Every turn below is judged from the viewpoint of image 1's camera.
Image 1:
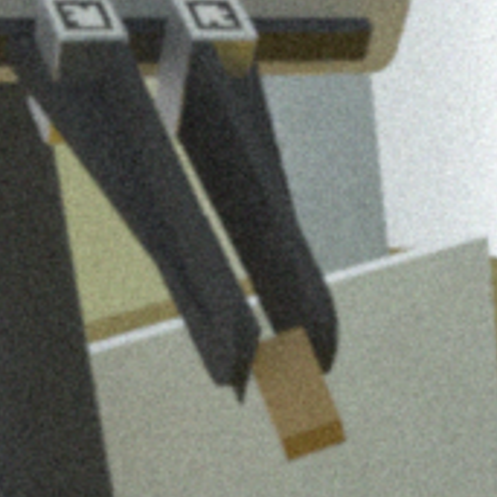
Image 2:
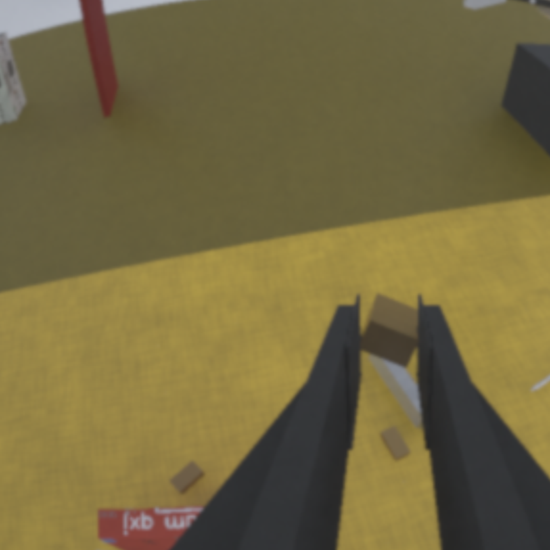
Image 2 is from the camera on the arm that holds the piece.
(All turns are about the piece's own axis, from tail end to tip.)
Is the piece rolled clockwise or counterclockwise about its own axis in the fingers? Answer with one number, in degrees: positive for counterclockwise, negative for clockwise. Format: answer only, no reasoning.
23
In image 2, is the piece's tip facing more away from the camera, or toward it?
away
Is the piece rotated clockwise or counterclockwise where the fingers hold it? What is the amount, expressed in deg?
counterclockwise, 23°
